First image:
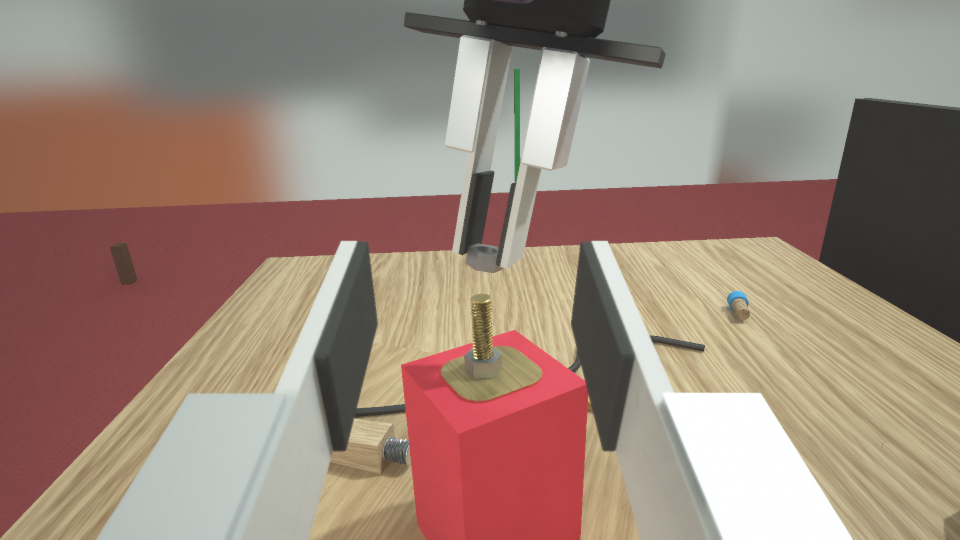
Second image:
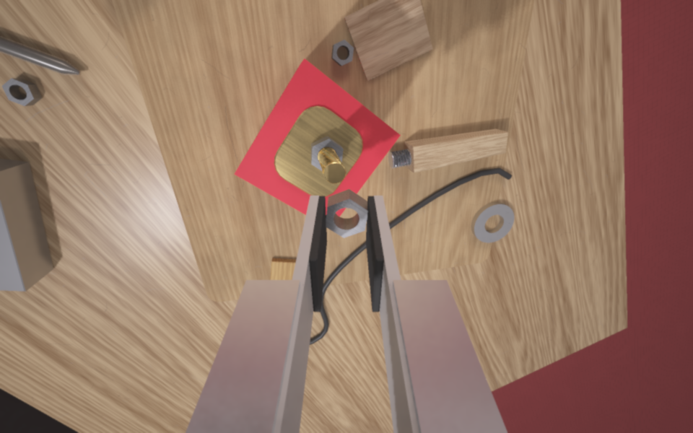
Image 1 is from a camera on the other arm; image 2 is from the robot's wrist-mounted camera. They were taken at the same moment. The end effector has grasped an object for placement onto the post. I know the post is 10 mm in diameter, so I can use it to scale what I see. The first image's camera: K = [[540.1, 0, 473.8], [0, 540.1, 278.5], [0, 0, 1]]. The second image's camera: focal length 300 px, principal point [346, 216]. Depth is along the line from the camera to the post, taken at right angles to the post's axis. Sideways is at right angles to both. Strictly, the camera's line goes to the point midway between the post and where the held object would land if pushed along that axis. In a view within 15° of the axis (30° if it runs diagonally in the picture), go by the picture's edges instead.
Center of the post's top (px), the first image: [481, 297]
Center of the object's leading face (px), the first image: [484, 266]
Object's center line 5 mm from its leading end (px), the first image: [486, 256]
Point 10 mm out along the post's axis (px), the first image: [480, 277]
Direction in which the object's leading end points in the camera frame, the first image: [-0.17, 0.93, 0.34]
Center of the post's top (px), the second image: [335, 173]
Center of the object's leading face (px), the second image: [346, 208]
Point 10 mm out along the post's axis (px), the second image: [338, 180]
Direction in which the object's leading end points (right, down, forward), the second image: [0.00, -0.53, 0.85]
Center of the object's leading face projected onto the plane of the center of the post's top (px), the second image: [342, 198]
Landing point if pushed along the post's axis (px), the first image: [485, 287]

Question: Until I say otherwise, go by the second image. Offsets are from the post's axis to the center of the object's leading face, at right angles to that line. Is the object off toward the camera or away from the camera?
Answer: away from the camera

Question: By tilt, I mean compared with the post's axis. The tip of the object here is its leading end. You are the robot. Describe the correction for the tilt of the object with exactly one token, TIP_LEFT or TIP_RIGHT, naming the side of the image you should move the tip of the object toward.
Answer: TIP_LEFT

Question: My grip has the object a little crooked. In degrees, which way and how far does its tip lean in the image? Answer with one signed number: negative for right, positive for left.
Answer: -11.5°

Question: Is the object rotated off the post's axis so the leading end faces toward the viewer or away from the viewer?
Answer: Toward
